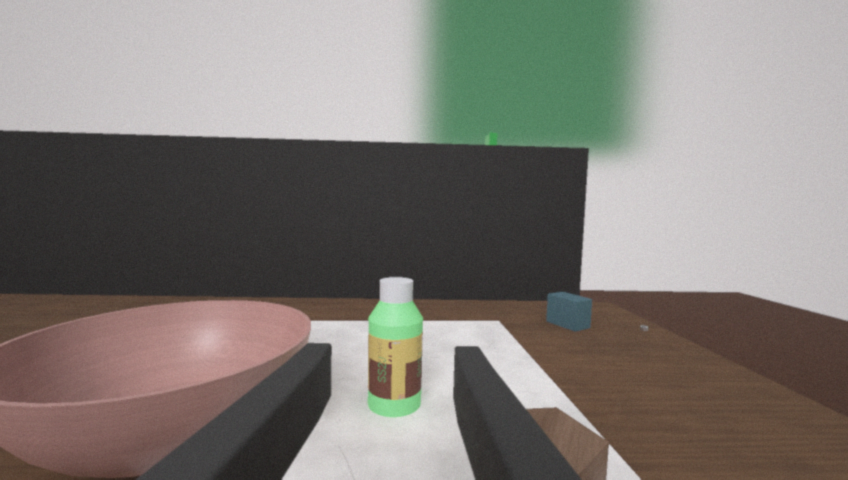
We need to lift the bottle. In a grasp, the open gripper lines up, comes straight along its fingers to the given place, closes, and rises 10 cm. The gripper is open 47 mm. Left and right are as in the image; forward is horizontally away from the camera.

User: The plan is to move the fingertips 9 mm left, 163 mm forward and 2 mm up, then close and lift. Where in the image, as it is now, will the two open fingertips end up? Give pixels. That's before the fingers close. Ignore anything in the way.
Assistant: (370, 280) and (427, 281)

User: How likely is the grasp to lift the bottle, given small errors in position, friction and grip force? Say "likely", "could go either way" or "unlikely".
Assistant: unlikely
